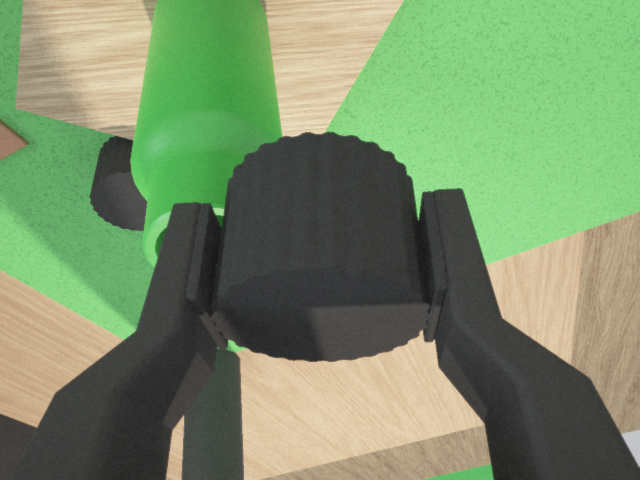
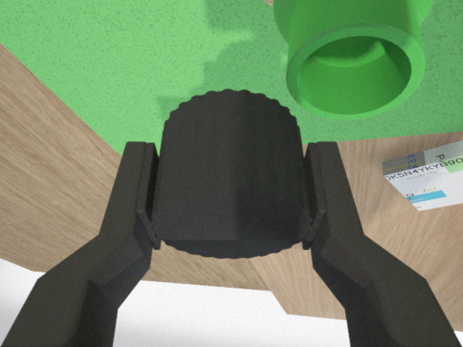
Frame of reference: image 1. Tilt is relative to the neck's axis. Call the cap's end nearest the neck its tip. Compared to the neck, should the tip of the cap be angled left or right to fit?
Left.
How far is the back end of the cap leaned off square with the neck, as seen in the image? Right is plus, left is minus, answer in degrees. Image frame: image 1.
-7°
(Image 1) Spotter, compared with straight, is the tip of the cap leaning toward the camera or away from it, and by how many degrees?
Toward the camera, 6°
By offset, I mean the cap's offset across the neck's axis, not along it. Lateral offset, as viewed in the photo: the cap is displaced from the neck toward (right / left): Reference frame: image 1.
Right
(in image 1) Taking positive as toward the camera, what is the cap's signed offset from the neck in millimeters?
+24 mm
